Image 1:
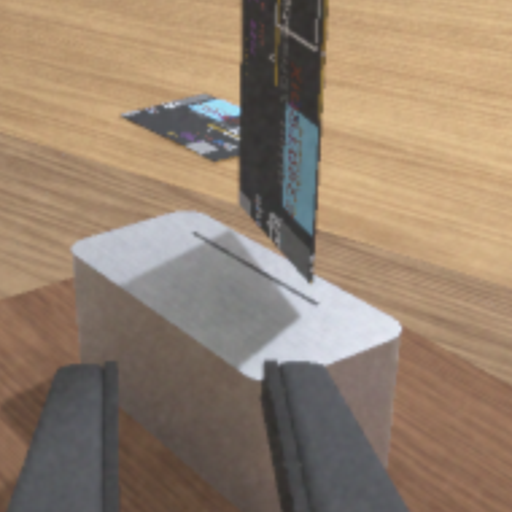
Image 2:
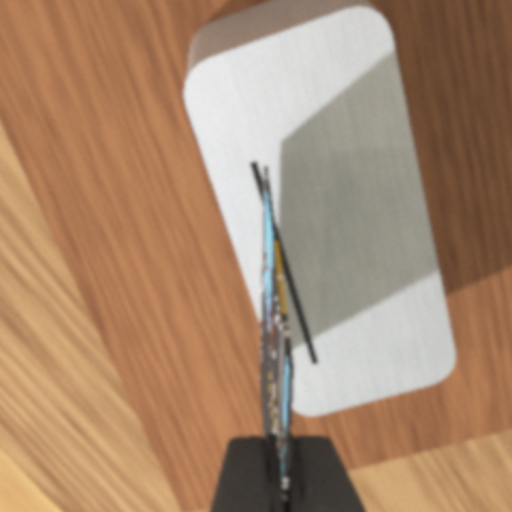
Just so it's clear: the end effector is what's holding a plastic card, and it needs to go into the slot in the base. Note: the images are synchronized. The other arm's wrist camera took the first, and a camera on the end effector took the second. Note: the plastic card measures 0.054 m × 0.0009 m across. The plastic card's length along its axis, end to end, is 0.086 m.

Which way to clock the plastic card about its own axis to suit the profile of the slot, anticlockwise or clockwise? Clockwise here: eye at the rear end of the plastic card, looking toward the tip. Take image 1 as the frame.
anticlockwise
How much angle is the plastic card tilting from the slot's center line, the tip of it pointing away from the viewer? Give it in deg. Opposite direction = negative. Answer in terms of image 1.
0
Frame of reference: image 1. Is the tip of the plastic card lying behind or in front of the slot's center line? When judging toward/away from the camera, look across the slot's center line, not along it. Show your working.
Image 1: tip at (272, 241), slot at (251, 266)
Image 2: tip at (263, 280), slot at (286, 270)
Let g be the gap along the axis, d the offset away from image 1's camera, and s the offset to the right in image 1
s ≈ 5.6 mm
In image 1 it looks 6.7 mm out along the axis: 0.9 g + 0.44 d = 6.7
In image 2 it looks 1.5 mm out along the axis: 0.41 g + 0.78 d - 0.46 s = 1.5
Solving: g = 6.6 mm, d = 1.8 mm
Final answer: behind
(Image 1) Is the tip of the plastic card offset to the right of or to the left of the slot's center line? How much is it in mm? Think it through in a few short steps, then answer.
Tip at (272, 241), slot at (251, 266)
Gap along the axis ≈ 6.6 mm
Pushed straight in, it lands at (272, 263)
Its miss has a component of 20.9 px to the right
Scale that way ≈ 3.74 px/mm
Offset = 20.9 / 3.74 = 5.6 mm
Final answer: right, 5.6 mm
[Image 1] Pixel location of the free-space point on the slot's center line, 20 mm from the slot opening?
(252, 196)
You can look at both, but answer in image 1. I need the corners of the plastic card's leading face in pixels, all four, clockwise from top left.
(239, 205), (242, 205), (310, 282), (307, 282)
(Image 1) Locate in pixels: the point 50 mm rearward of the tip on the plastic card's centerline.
(279, 53)
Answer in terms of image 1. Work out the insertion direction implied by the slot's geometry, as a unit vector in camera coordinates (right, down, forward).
[0.05, 0.85, 0.53]
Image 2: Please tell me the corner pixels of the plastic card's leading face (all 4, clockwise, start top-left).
(263, 171), (267, 171), (263, 375), (259, 375)
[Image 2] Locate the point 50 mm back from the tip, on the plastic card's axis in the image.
(273, 395)
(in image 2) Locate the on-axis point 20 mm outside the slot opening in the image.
(292, 307)
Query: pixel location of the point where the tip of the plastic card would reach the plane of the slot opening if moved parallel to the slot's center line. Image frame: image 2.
(262, 269)
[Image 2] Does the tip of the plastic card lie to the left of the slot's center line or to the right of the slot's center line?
left
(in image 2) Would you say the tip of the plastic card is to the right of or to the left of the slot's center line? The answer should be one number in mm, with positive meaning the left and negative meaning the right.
5.7
